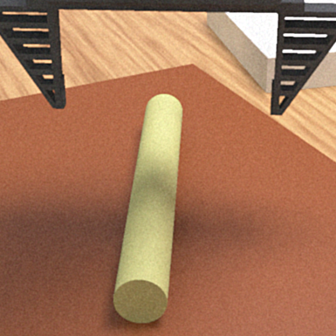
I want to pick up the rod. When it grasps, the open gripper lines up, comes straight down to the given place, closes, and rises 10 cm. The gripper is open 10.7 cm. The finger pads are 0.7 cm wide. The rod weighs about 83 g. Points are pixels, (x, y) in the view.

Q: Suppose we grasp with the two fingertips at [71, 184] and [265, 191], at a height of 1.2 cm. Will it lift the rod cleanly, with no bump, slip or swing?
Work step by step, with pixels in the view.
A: Way in: clear.
The fingers overlap it by 1.2 cm from their tips.
Width at the pads: 2.3 cm
Once gripped, the pads press on it head-on.
Weight: about 83 g
Center of mass: [154, 188], 0.1 cm horizontally from the middle of where it's gripped
The pads can hold that.
Answer: Yes.
